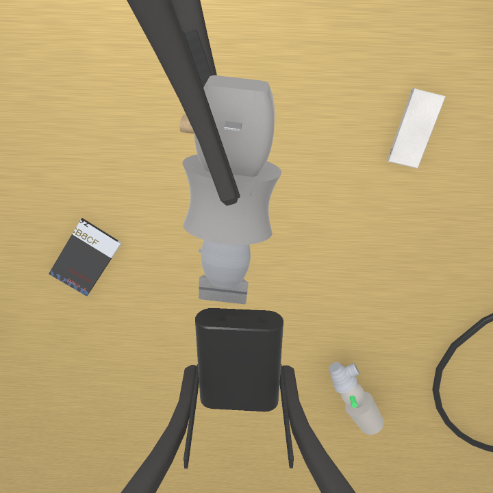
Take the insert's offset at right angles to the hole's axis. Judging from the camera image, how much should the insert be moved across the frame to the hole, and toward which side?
7 mm toward the right
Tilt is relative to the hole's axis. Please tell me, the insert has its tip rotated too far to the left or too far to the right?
Too far to the left.
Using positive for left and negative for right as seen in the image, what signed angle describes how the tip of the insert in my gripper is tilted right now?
4°
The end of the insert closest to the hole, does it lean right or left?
It leans left.
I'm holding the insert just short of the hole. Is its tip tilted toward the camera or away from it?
Away from the camera.
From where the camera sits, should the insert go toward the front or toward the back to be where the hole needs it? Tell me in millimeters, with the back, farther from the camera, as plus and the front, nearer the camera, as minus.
-10 mm
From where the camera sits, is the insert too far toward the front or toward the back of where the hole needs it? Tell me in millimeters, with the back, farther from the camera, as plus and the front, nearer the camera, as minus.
+10 mm
